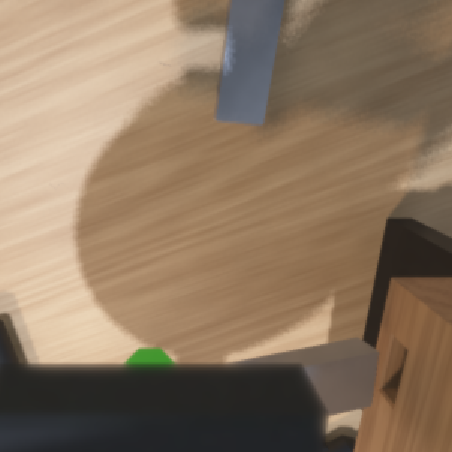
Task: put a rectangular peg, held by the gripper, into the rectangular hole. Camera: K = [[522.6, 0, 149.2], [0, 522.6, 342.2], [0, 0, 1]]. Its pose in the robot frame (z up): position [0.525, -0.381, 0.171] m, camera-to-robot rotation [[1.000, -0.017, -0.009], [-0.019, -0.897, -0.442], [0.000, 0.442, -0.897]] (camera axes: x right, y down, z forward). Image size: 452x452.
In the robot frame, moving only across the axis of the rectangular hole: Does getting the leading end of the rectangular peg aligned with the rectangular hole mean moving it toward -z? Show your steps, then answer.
Move toward the bottom of the picture ≈ -0.1 mm, along [-0.02, -0.87, 0.49]
Move away from the viewer ≈ 4.6 mm, along [-0.01, -0.49, -0.87]
z: -0.1 × 0.49 + 4.6 × -0.87 = -4.1 mm
So: yes

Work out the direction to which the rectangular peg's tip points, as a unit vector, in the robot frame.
[0.97, 0.05, -0.25]

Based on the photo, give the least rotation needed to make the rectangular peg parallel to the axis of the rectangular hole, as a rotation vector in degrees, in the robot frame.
[0, -15, -4]

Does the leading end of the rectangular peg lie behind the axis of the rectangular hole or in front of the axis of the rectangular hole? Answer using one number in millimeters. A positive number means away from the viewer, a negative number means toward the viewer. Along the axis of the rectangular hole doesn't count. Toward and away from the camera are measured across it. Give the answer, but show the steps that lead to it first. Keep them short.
Tip at (367, 371), rectangular hole at (392, 370)
Gap along the axis ≈ 7.8 mm
Pushed straight in, it lands at (401, 371)
Its miss has a component of 9.6 px toward the viewer
Scale that way ≈ 2.07 px/mm
Offset = 9.6 / 2.07 = 4.6 mm
So: -4.6

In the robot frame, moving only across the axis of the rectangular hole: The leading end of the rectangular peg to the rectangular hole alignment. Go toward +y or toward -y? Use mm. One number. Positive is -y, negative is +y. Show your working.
Move toward the bottom of the picture ≈ -0.1 mm, along [-0.02, -0.87, 0.49]
Move away from the viewer ≈ 4.6 mm, along [-0.01, -0.49, -0.87]
y: -0.1 × -0.87 + 4.6 × -0.49 = -2.2 mm
So: 2.2

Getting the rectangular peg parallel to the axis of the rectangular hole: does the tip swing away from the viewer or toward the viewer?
toward

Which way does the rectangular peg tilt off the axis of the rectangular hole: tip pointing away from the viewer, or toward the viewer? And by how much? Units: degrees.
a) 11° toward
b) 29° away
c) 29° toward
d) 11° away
d

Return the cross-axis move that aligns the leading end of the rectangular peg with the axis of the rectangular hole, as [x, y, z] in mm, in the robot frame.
[0.0, -2.2, -4.1]

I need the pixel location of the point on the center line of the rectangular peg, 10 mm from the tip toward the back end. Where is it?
(326, 379)

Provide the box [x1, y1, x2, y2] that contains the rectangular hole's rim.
[379, 335, 406, 406]

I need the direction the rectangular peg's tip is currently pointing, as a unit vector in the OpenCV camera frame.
[0.96, -0.18, 0.20]

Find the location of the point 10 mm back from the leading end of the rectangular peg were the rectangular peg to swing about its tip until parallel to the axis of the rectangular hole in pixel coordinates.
(322, 371)
